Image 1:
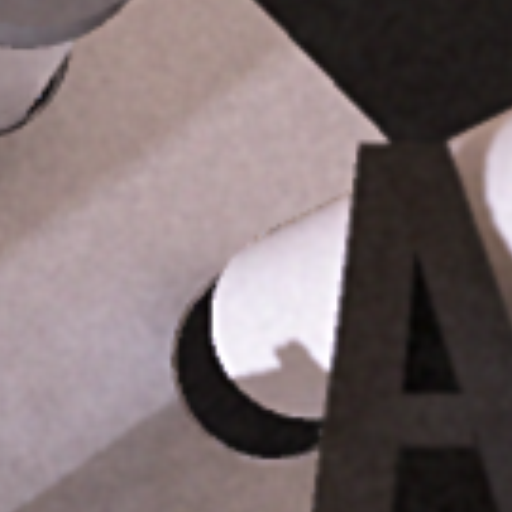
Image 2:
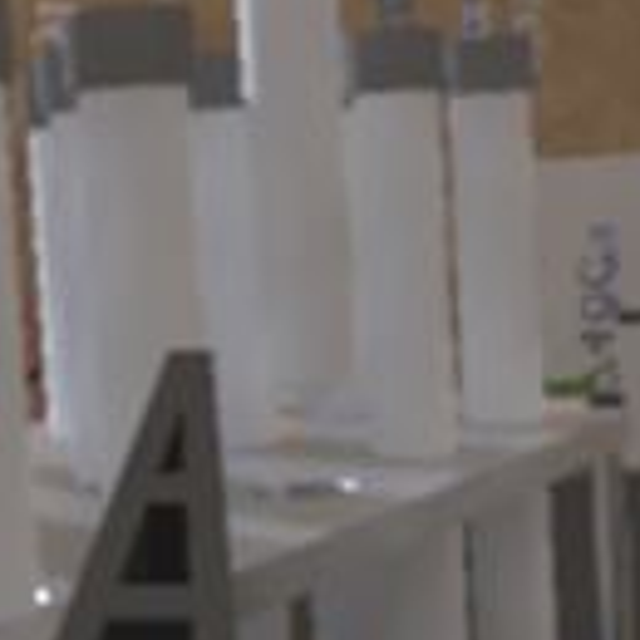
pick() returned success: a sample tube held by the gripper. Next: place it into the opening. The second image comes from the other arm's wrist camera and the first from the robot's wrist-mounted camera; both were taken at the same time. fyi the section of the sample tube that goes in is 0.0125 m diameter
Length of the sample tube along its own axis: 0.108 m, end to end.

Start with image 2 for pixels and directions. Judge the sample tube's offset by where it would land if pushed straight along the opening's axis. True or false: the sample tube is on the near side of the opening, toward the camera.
False

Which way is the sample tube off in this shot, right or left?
It's off to the right.
